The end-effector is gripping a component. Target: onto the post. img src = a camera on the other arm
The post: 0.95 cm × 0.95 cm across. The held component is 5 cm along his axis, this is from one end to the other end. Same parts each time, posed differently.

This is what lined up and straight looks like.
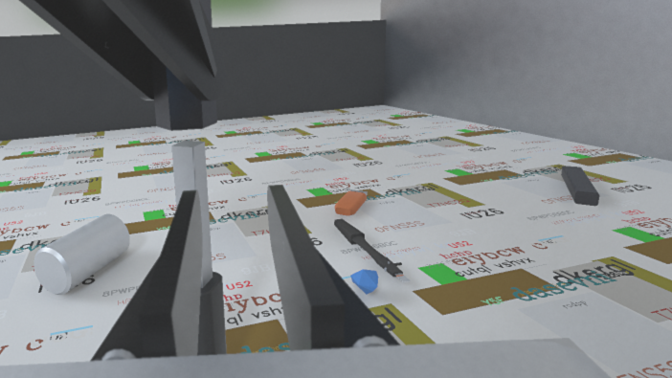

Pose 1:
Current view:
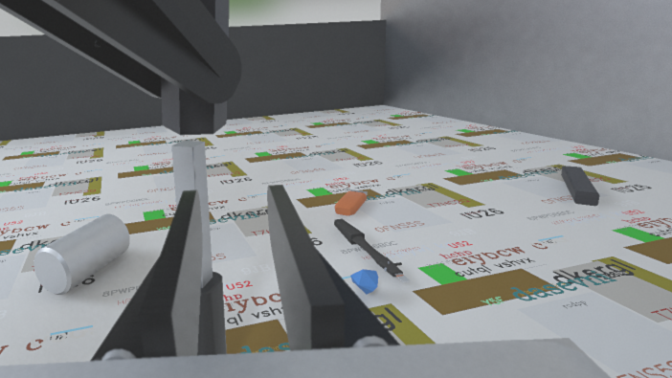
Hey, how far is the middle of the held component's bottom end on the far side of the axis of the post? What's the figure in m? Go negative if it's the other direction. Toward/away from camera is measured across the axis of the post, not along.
-0.0083
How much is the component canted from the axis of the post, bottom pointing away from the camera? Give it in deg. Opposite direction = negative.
9
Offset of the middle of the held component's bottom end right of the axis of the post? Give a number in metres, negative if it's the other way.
0.0028
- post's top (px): [188, 143]
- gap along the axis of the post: 0.0083 m

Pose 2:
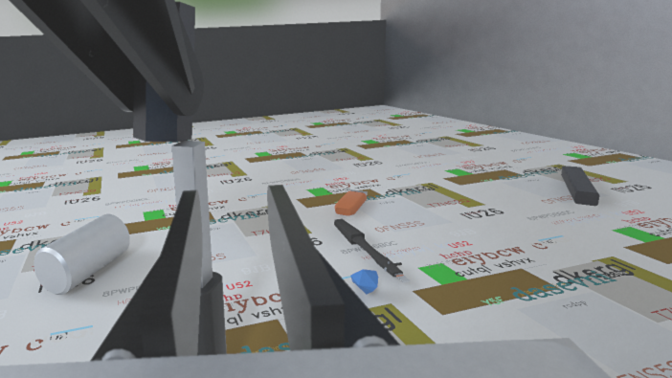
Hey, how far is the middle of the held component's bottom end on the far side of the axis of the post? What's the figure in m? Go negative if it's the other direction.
0.0060
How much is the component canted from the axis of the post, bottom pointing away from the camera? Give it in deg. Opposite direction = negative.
-4
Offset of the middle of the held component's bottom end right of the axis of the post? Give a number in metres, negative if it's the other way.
-0.0095
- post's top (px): [188, 143]
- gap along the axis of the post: 0.0014 m

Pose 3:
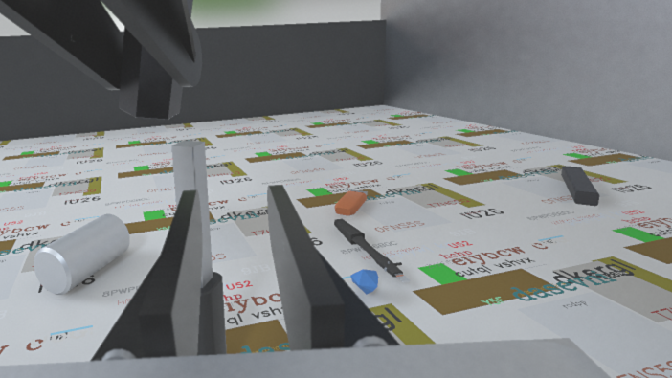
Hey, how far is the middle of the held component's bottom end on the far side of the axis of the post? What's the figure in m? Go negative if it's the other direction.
0.0023
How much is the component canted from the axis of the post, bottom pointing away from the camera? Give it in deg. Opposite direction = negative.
8
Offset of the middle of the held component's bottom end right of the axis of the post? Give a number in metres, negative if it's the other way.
-0.0134
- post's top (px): [188, 143]
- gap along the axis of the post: 0.0130 m

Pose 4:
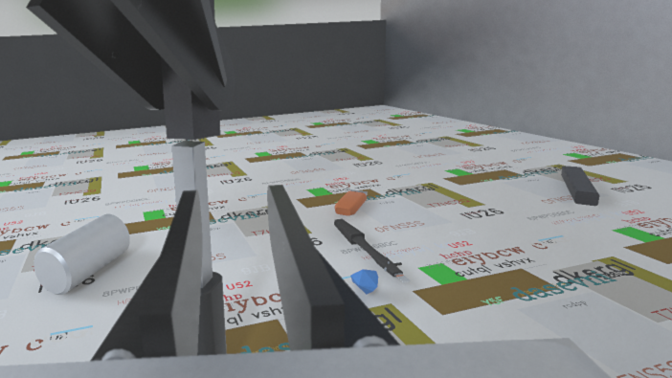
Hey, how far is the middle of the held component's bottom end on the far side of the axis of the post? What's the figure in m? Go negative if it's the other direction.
0.0005
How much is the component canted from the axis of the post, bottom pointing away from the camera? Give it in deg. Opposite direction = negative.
-2
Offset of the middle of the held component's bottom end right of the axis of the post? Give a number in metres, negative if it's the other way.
0.0022
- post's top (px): [188, 143]
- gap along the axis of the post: 0.0032 m

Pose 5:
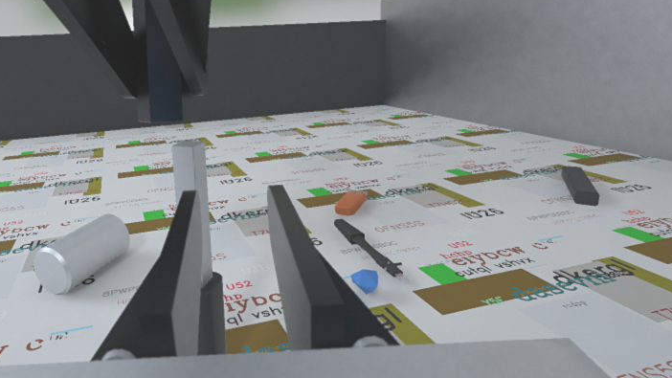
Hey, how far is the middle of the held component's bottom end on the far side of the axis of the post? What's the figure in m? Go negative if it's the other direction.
0.0011
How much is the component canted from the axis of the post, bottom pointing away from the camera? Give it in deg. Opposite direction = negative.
-6
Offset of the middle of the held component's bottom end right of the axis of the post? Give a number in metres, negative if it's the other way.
-0.0066
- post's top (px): [188, 143]
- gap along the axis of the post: 0.0091 m

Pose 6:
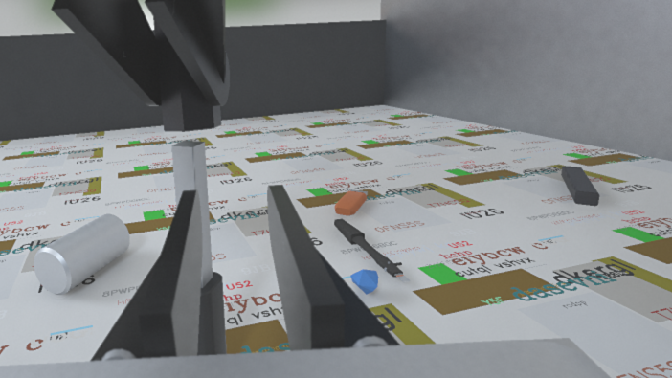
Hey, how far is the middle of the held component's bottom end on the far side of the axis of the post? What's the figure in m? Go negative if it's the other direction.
0.0038
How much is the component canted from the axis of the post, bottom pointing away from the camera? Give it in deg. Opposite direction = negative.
-6
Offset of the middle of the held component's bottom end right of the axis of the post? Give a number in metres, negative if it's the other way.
0.0023
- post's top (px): [188, 143]
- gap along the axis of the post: 0.0049 m

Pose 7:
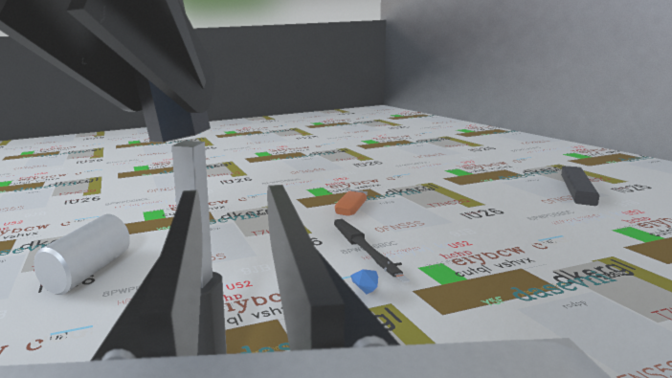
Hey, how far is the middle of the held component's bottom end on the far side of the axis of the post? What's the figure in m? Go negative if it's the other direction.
-0.0038
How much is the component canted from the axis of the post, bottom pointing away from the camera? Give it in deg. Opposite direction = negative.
-5
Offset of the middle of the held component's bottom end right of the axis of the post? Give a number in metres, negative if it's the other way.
-0.0027
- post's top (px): [188, 143]
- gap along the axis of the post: 0.0042 m
